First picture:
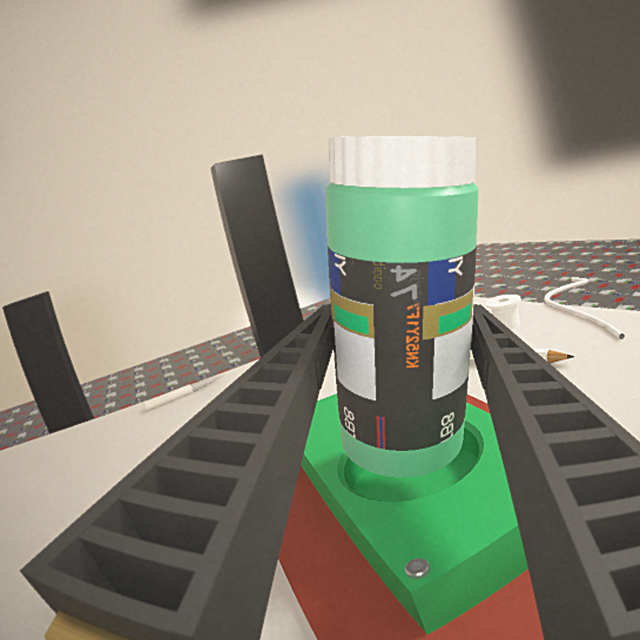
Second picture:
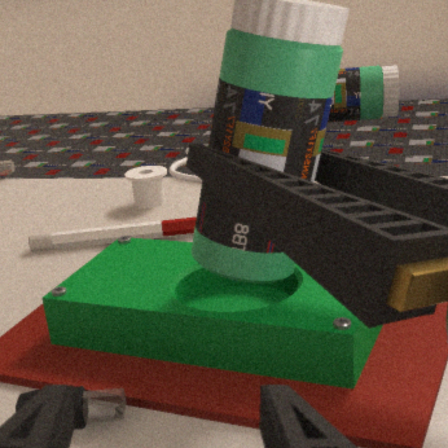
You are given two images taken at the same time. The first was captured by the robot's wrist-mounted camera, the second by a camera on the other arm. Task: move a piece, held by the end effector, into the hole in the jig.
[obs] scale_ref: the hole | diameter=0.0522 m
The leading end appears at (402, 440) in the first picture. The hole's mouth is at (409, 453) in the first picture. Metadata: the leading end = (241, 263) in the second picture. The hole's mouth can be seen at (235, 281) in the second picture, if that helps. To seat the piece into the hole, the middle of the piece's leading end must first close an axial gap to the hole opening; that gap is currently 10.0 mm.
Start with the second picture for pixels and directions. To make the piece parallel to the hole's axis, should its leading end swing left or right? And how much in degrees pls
14° right
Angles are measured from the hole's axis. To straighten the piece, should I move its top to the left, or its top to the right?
Top to the left
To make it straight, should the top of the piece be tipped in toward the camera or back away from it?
It should be tipped 2 degrees in toward the camera.
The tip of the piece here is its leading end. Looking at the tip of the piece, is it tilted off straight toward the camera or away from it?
Toward
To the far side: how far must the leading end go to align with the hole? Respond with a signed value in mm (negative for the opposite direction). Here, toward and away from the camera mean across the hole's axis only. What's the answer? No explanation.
5.0
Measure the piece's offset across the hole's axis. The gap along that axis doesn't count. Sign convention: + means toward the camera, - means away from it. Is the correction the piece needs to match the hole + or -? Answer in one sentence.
The correction is -.
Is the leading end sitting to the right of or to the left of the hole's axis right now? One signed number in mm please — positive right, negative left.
3.1
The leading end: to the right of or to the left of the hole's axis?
Right
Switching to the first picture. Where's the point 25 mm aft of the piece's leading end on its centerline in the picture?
(402, 381)
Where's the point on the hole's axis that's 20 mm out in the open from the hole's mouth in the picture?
(397, 408)
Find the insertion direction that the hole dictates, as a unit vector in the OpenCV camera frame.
[0.22, 0.96, 0.15]
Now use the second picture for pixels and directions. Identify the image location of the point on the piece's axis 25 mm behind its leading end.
(252, 205)
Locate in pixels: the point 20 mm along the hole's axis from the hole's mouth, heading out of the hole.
(232, 237)
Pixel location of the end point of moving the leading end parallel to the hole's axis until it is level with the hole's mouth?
(243, 285)
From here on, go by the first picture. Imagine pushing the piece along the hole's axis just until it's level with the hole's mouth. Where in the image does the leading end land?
(408, 462)
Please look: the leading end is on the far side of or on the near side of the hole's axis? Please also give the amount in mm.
5.7 mm to the near side
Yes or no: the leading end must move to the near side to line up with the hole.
No
